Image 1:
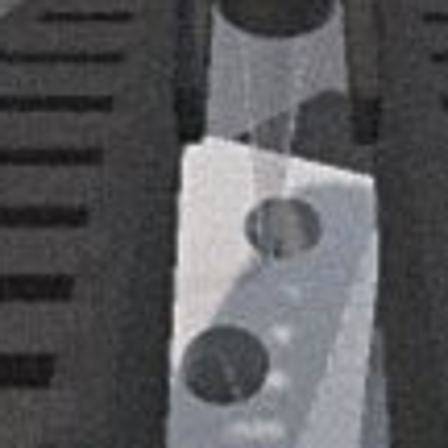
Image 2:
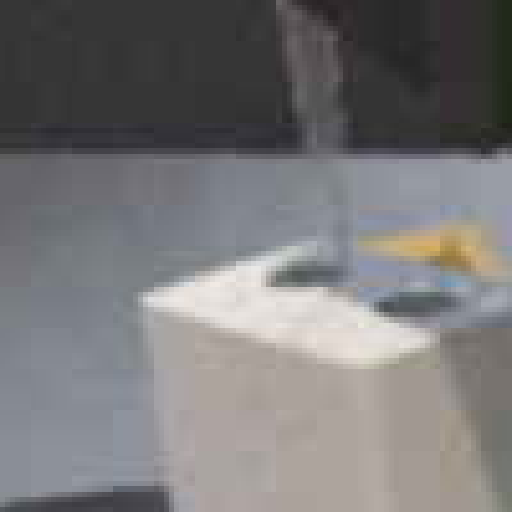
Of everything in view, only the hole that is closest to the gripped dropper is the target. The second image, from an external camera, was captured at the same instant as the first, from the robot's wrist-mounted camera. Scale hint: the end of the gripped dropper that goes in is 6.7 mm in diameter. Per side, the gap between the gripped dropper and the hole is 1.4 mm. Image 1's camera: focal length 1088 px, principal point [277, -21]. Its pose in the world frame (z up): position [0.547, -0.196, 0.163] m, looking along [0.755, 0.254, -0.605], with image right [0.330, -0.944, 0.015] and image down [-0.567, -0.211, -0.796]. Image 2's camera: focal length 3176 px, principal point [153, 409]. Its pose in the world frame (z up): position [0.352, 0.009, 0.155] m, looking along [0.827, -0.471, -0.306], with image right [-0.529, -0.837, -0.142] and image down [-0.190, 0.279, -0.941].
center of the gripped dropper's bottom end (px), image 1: [266, 262]
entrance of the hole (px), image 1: [282, 226]
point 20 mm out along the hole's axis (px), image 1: [285, 103]
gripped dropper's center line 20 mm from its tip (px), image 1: [271, 134]
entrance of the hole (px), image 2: [307, 276]
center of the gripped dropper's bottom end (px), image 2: [342, 275]
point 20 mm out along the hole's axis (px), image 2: [283, 95]
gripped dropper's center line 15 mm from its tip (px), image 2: [323, 137]
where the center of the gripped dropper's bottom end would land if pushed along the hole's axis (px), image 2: [343, 284]
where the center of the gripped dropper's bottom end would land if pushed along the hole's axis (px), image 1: [266, 268]
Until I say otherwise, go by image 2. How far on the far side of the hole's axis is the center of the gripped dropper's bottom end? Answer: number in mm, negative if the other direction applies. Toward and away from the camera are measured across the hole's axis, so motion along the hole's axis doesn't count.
-5.2
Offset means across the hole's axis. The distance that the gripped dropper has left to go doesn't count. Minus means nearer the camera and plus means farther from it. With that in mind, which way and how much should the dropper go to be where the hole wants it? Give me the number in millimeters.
+5.2 mm
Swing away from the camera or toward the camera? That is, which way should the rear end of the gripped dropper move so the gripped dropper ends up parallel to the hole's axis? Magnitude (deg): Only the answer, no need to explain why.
toward, 1 degree
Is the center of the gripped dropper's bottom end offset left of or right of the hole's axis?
right
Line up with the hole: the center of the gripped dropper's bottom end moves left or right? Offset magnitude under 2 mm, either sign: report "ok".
left
